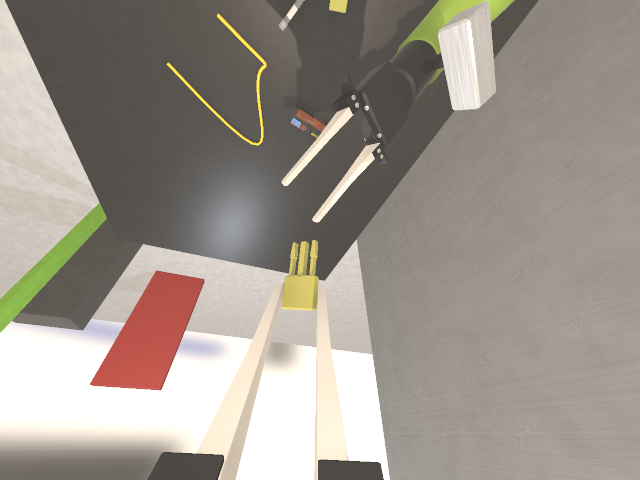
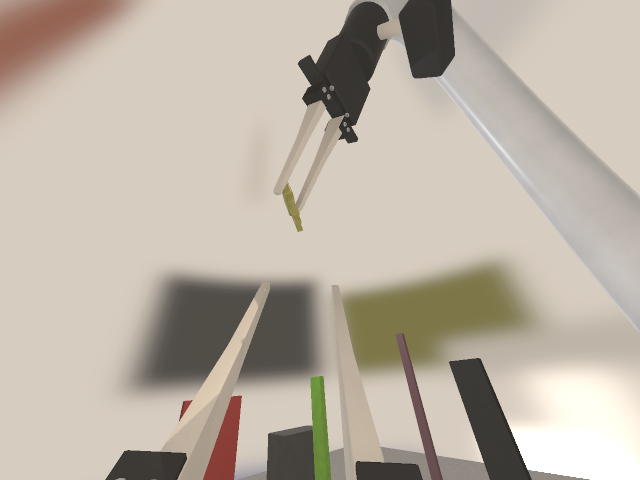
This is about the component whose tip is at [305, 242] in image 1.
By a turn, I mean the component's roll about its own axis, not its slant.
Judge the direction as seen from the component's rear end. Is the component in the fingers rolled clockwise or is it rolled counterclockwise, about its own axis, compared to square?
Counterclockwise
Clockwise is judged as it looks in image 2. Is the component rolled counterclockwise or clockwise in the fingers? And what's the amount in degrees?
30° clockwise
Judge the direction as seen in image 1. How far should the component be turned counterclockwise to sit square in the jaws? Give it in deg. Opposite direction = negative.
-30
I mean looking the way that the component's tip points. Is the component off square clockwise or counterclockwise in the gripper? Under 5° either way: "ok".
Counterclockwise
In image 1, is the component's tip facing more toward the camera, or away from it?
Away
